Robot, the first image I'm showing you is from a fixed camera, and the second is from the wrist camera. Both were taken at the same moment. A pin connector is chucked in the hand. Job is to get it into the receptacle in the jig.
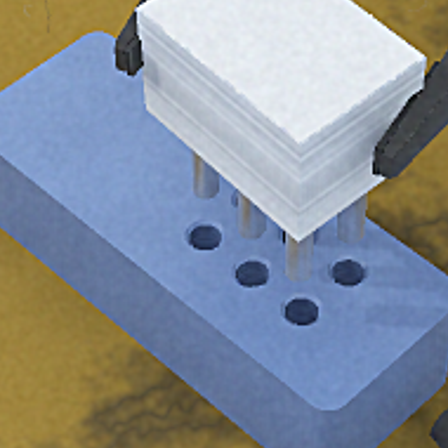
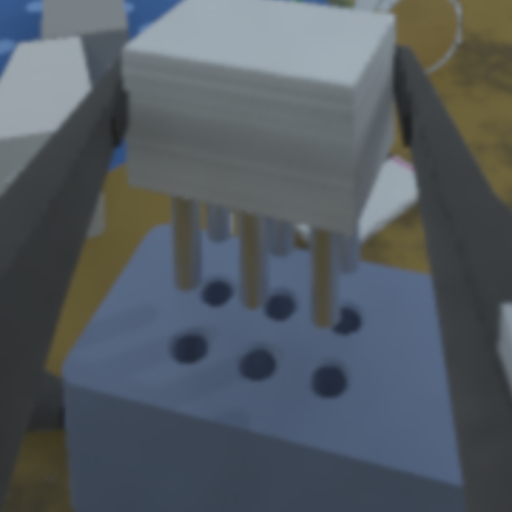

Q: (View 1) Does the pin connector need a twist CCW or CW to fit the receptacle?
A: It needs a 4° twist CCW.
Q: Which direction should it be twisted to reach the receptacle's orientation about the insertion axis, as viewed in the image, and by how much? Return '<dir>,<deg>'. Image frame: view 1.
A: counterclockwise,4
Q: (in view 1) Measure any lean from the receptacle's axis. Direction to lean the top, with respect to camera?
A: Away from the camera.
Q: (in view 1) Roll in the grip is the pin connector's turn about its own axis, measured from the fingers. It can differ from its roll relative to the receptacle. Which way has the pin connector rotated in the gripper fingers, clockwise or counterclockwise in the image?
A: Clockwise
